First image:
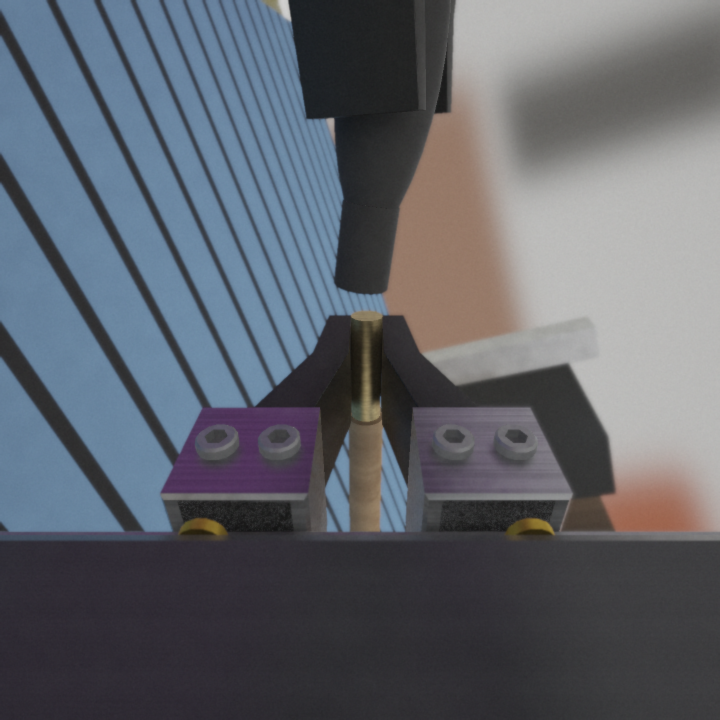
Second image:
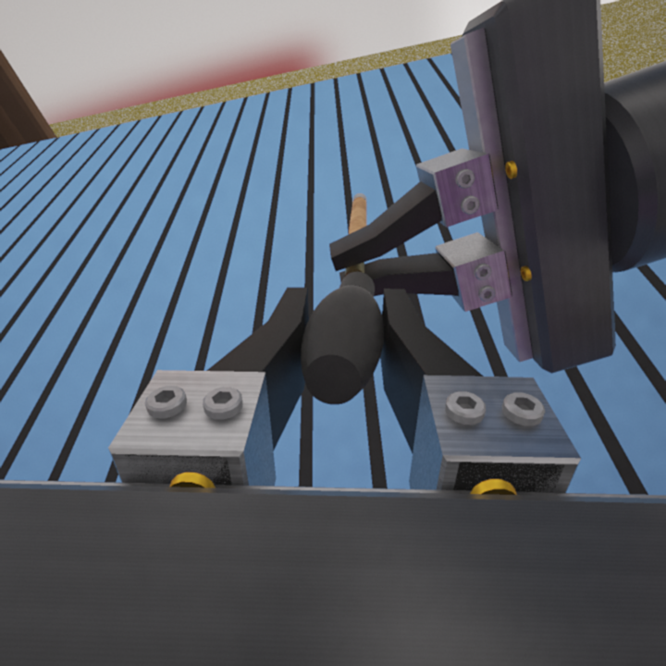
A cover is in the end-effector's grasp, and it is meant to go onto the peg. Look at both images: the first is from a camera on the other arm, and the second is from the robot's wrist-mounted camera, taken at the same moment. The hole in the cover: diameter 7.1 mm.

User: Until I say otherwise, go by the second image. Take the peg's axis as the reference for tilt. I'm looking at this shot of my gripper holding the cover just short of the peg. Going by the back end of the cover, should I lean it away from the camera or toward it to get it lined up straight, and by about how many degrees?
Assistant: Away from the camera, 6°
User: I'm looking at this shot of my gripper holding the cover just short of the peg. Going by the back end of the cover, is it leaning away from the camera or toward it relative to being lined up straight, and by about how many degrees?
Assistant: Toward the camera, 6°
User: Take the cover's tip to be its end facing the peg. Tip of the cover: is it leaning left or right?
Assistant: Right.
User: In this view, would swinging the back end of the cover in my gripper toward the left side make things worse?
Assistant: Yes
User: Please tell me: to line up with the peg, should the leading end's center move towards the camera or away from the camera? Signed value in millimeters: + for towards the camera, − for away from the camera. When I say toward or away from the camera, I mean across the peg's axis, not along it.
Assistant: +1
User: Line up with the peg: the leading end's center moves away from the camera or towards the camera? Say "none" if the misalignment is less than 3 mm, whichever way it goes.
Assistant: none
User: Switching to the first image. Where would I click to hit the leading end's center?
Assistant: (360,286)
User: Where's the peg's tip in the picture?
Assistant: (366,315)
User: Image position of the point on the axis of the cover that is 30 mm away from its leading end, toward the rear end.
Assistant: (382,119)
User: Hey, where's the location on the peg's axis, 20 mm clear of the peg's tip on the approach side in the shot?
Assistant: (367,214)
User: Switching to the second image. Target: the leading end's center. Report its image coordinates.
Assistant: (357,288)
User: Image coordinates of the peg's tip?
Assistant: (354,278)
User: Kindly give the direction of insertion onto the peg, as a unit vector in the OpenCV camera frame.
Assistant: [0.06, -0.46, 0.89]
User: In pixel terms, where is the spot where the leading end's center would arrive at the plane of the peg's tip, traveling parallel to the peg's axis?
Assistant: (357,280)
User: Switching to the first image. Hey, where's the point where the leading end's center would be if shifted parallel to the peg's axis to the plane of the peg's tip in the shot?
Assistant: (360,316)
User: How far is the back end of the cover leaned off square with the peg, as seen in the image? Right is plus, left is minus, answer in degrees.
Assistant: 7°
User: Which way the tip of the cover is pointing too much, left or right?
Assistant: It points too much to the left.
